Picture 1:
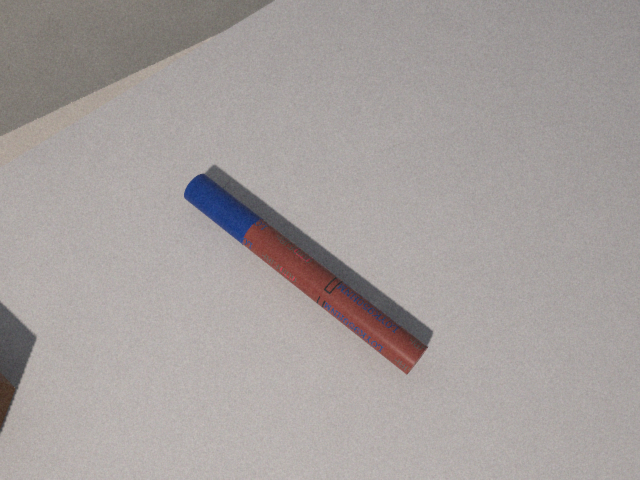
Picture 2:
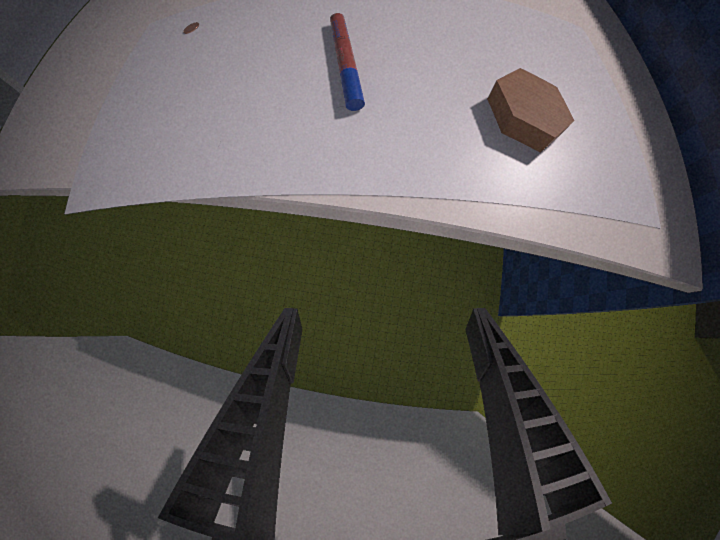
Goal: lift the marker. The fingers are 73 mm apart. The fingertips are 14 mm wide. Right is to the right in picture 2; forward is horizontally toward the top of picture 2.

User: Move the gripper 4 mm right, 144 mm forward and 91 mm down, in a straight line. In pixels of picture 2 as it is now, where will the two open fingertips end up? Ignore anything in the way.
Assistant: (337, 143) and (423, 144)

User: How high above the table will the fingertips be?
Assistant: -10 mm

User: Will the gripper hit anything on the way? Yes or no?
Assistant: Yes

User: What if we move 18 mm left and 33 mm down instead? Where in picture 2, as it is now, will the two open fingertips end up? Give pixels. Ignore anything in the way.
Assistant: (281, 318) and (416, 319)

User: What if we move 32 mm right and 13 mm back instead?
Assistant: (375, 350) and (530, 343)

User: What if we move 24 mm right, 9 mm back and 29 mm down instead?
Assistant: (357, 336) and (491, 333)

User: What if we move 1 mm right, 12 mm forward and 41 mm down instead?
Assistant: (317, 297) and (445, 298)

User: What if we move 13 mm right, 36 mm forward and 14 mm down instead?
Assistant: (333, 244) and (479, 246)

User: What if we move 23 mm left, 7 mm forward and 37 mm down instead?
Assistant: (275, 304) and (406, 306)

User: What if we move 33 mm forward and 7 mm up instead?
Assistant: (298, 240) and (470, 242)
